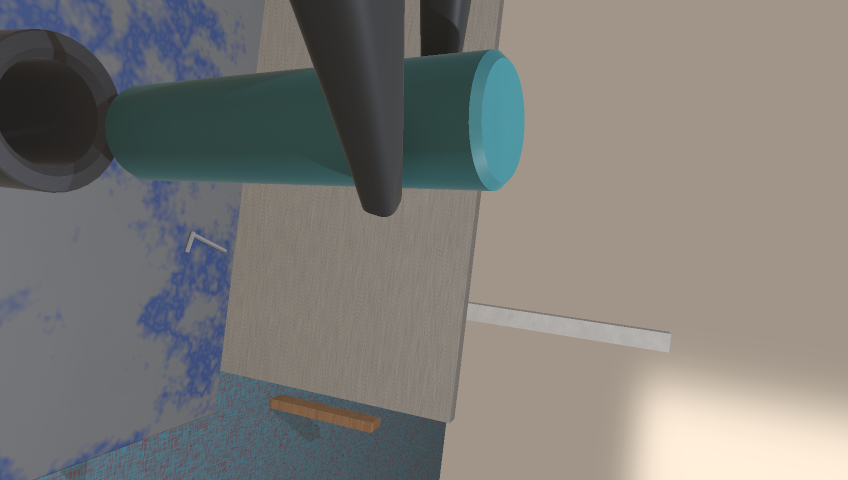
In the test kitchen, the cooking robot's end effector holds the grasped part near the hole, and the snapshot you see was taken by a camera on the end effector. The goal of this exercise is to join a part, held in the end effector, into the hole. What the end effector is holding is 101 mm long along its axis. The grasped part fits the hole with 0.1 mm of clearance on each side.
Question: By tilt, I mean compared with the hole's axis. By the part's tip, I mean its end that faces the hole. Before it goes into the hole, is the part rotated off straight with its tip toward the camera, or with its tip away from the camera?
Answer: It's rotated with its tip away from the camera.
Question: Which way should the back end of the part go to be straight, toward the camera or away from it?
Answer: Away from the camera, by 9.2°.
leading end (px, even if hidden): (147, 133)
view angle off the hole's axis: 37.2°
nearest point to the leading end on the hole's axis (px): (71, 114)
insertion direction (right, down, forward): [-0.94, -0.11, 0.33]
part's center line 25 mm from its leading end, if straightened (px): (223, 137)
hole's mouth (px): (57, 113)
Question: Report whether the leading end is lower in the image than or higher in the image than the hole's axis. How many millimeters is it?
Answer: lower, 3.7 mm
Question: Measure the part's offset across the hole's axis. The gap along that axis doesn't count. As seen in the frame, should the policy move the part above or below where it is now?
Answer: Above
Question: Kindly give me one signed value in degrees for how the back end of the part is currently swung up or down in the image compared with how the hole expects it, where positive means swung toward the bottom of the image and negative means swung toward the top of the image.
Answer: -3.4°
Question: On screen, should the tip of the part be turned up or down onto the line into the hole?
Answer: up
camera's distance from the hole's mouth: 15.6 cm
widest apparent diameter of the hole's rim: 115 px
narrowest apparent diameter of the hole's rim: 99 px
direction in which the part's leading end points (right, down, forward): [-0.87, -0.07, 0.48]
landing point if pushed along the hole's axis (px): (133, 132)
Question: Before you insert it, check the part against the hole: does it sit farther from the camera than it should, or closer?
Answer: Farther
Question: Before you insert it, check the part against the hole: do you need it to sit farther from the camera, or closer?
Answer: Closer
